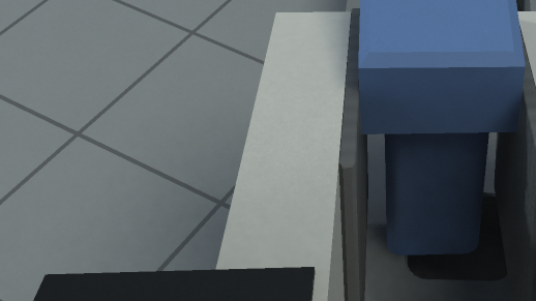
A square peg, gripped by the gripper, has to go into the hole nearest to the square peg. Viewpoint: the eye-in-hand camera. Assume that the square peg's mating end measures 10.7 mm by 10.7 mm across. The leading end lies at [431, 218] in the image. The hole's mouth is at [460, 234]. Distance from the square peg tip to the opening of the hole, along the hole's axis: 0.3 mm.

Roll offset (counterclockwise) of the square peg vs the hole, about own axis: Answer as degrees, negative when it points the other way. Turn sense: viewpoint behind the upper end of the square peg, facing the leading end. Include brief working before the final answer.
Across its leading end, its midline runs from [390, 219] to [472, 217]
Matched to the hole, that would run from [390, 217] to [472, 219]
So it's rolled about 3° counterclockwise
Answer: 3
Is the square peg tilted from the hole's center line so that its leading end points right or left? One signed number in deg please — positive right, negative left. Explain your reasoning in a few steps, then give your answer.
Leading end at [431, 218]
30 mm back along its center line: [438, 37]
If it were straight, that would be at [439, 31]
The difference has a component of 0.3 px left
At about 10.24 px/mm, that's 0.3 / 10.24 = 0.0 mm
Its upper end leans asin(0.0 / 30) = 0° that way
Answer: 0
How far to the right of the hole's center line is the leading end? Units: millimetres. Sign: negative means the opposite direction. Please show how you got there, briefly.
Leading end at [431, 218], hole at [460, 234]
Gap along the axis ≈ 0.3 mm
Pushed straight in, it lands at [431, 220]
Its miss has a component of 29.0 px left
Scale that way ≈ 8.42 px/mm
Offset = 29.0 / 8.42 = 3.4 mm
Answer: -3.4
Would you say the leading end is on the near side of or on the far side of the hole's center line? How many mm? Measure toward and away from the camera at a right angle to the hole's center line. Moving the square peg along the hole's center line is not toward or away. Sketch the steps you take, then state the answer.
Leading end at [431, 218], hole at [460, 234]
Gap along the axis ≈ 0.3 mm
Pushed straight in, it lands at [431, 220]
Its miss has a component of 12.8 px to the far side
Scale that way ≈ 6.85 px/mm
Offset = 12.8 / 6.85 = 1.9 mm
Answer: far side, 1.9 mm
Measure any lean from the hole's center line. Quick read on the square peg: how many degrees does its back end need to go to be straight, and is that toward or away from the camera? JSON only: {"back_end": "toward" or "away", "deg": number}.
{"back_end": "away", "deg": 2}
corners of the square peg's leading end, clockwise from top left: [390, 186], [470, 185], [475, 252], [391, 254]
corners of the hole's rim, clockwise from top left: [410, 192], [509, 195], [513, 279], [406, 277]
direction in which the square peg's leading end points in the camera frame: [-0.06, 0.71, 0.70]
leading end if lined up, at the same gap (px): [460, 232]
